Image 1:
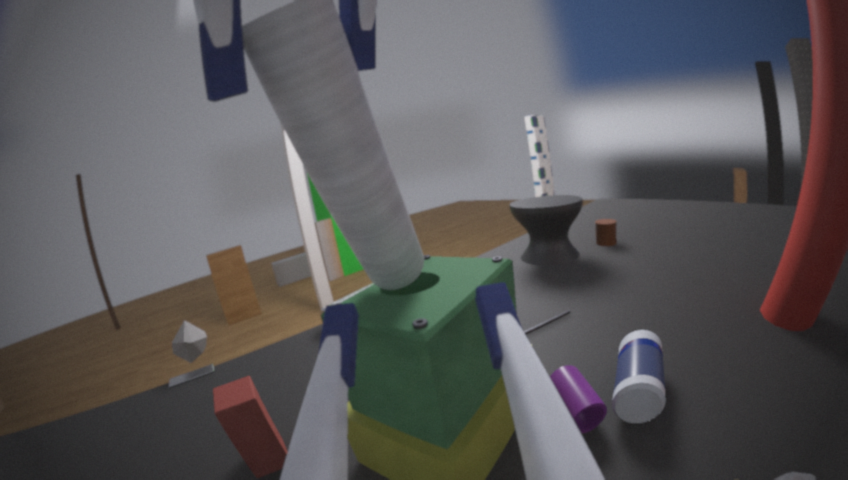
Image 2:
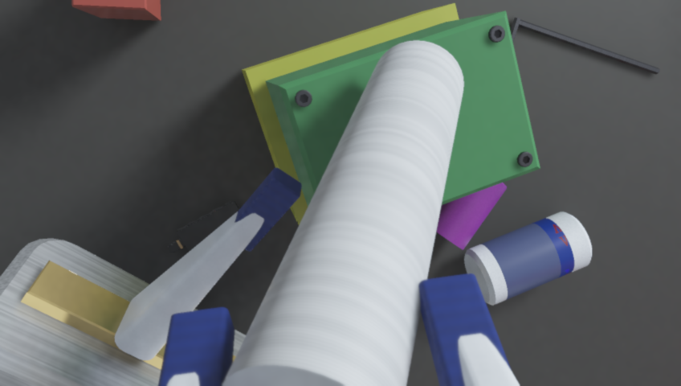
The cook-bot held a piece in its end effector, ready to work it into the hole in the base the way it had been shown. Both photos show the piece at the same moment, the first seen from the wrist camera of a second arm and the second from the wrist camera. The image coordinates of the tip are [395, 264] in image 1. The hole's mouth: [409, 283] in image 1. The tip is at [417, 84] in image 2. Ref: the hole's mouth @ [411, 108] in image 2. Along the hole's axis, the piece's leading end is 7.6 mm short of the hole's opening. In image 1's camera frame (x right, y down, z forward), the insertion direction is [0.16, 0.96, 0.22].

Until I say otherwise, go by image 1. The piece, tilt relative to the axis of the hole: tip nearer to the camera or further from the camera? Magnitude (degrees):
Further, 35°

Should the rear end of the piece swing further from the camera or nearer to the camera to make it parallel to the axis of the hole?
Further

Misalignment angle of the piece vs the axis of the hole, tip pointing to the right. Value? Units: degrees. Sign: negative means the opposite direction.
9

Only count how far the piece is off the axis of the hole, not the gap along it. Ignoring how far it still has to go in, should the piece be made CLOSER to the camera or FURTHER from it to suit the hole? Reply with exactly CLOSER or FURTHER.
CLOSER

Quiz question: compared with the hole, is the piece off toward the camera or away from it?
Away from it
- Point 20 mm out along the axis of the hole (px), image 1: [401, 237]
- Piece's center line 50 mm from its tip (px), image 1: [353, 175]
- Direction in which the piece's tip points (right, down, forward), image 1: [0.21, 0.64, 0.74]
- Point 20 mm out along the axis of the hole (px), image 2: [434, 113]
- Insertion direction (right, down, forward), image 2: [-0.20, -0.21, 0.96]
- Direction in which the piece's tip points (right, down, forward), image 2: [0.25, -0.59, 0.77]
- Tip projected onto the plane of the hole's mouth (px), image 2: [409, 83]
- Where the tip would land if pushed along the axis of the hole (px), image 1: [398, 280]
